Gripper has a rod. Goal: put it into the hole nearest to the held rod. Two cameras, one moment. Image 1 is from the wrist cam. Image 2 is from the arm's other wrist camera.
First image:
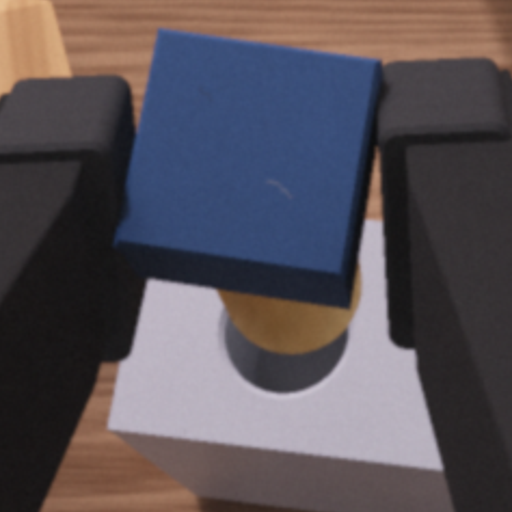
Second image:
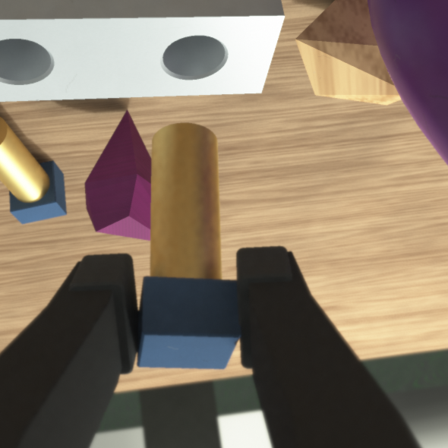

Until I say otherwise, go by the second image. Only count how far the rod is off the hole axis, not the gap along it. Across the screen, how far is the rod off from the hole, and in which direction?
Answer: 5 mm to the left
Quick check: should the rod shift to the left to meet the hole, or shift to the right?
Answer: It should shift to the right.
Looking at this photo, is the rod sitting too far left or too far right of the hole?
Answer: It's sitting too far left.
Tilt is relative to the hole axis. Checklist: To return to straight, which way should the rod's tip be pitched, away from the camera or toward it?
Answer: The tip should be pitched 4° toward the camera.
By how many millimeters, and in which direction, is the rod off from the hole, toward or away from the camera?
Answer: 2 mm toward the camera
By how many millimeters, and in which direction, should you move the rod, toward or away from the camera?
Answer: 2 mm away from the camera
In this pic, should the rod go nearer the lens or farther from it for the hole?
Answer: Farther
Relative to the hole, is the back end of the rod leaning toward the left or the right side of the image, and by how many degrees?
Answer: Toward the left side, 6 degrees
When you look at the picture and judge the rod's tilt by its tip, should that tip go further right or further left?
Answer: The tip should go further left.
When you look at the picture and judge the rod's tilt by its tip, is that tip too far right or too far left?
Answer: The tip is too far right.
